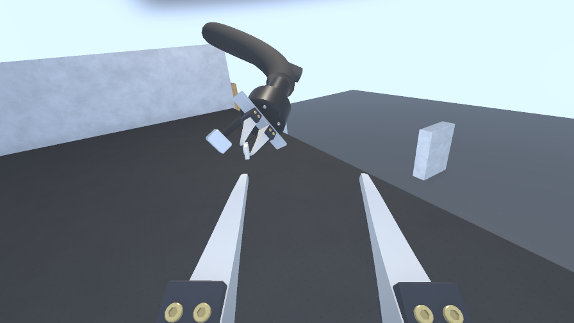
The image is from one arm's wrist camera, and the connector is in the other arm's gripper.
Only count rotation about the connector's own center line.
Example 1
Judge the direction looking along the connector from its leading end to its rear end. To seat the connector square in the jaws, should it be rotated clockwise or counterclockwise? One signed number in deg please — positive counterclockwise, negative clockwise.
32
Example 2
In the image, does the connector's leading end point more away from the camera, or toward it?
Toward
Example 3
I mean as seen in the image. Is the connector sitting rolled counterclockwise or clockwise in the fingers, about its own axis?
Clockwise
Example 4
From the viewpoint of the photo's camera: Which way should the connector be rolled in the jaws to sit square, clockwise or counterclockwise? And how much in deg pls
Counterclockwise, 32°
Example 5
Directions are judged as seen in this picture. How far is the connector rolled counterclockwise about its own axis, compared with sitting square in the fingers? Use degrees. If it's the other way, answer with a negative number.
-32
